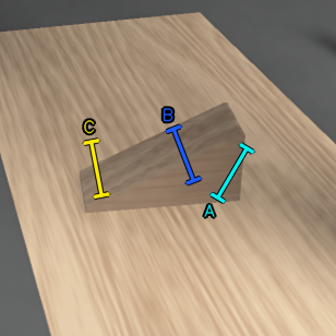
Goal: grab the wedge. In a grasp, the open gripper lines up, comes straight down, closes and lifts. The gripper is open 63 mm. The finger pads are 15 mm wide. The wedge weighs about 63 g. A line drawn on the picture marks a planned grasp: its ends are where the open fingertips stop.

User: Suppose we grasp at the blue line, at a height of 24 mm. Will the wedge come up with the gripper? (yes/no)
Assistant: yes
